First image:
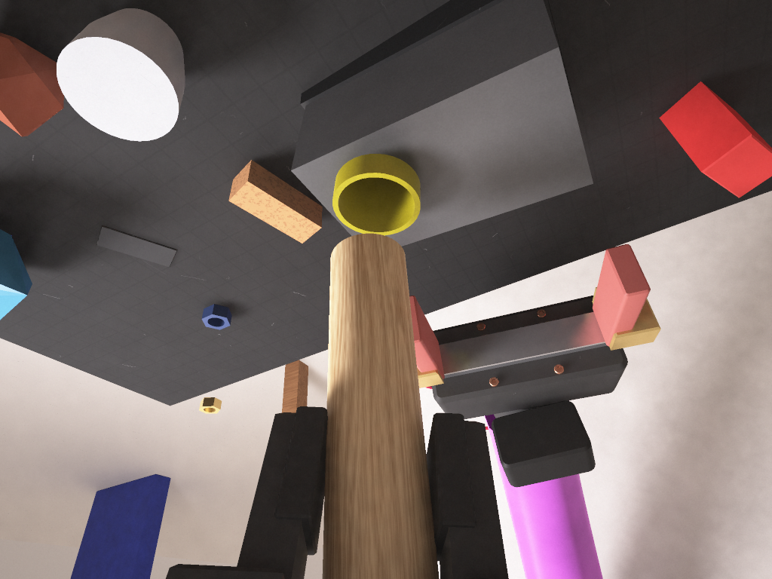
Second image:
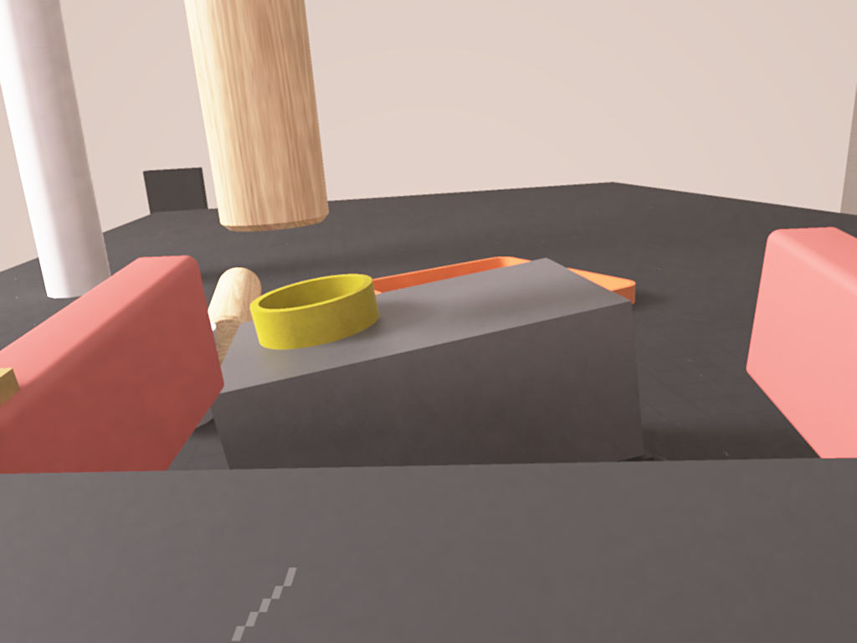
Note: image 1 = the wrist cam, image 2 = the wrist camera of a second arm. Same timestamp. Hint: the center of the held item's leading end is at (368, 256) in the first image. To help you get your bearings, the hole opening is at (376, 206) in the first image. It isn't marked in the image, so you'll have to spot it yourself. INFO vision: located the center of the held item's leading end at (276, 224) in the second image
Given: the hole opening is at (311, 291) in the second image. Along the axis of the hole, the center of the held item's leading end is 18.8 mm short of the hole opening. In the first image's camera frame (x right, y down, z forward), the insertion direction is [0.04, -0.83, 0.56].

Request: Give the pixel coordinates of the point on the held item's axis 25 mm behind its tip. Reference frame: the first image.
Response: (370, 316)
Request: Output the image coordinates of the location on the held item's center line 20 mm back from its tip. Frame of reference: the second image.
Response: (264, 138)
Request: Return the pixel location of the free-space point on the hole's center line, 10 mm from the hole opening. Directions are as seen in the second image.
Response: (302, 253)
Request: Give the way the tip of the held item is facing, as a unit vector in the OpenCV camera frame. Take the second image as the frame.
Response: [0.07, 0.96, 0.28]
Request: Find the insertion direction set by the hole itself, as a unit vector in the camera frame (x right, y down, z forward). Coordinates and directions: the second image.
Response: [0.18, 0.94, 0.29]
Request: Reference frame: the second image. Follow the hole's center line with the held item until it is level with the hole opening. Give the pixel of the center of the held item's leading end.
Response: (295, 298)
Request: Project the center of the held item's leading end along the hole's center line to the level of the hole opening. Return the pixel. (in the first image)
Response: (371, 215)
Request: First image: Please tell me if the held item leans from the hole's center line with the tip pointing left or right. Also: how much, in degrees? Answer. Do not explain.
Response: 5° left
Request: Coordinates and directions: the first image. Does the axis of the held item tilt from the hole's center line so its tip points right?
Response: no
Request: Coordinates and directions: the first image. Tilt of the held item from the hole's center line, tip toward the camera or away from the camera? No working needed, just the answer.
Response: away
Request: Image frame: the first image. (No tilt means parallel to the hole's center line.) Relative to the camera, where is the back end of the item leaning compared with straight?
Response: Toward the camera
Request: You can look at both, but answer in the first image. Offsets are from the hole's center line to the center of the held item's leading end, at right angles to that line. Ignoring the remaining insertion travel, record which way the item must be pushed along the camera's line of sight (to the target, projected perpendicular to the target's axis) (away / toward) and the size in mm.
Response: Toward, 4.9 mm
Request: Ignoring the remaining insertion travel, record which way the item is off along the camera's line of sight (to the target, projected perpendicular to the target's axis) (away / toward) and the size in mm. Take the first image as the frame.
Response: Away, 4.9 mm
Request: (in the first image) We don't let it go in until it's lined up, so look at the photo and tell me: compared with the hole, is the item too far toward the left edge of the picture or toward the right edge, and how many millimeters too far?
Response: Toward the left edge, 1.7 mm
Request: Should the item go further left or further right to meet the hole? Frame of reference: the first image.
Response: right
